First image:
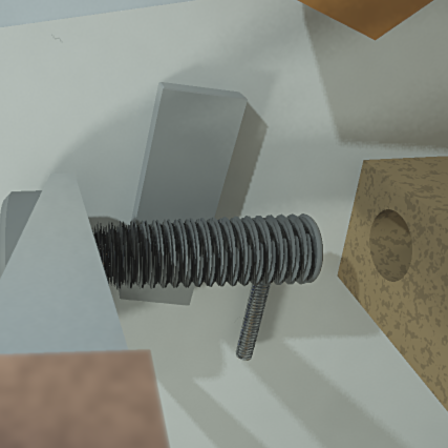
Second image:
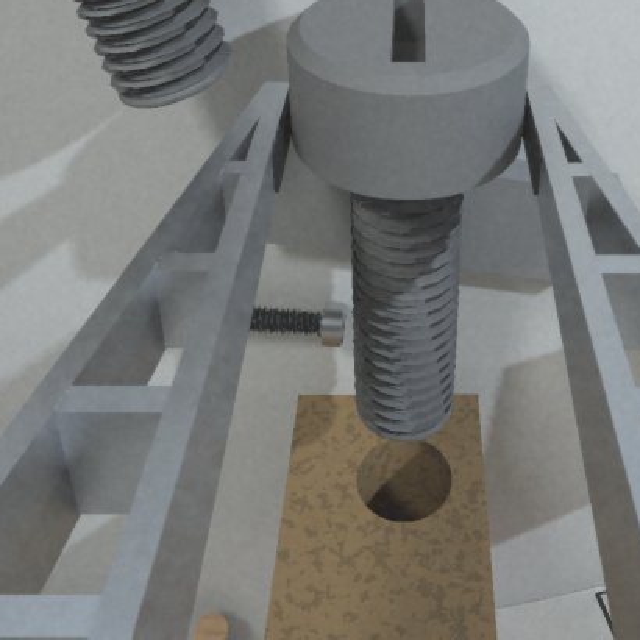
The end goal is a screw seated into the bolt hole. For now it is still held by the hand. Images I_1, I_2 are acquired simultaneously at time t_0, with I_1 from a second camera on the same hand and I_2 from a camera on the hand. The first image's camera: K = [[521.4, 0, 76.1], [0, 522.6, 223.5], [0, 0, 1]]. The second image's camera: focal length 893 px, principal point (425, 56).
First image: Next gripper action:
It's lined up and straight, so push it straight in.
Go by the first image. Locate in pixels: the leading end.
(308, 248)
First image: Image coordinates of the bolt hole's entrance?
(389, 245)
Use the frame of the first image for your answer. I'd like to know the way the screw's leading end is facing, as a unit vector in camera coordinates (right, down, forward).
[1.00, -0.04, -0.01]
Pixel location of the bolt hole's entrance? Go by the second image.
(404, 478)
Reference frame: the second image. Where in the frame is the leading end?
(404, 403)
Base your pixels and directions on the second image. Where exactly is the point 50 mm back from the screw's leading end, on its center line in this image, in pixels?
(406, 201)
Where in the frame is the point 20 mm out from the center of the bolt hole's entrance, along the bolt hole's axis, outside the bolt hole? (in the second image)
(403, 412)
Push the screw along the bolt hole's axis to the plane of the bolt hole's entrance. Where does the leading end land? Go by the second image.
(404, 478)
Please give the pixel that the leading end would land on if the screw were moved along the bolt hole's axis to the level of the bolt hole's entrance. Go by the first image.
(389, 245)
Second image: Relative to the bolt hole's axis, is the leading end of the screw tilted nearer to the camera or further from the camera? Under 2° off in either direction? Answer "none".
none
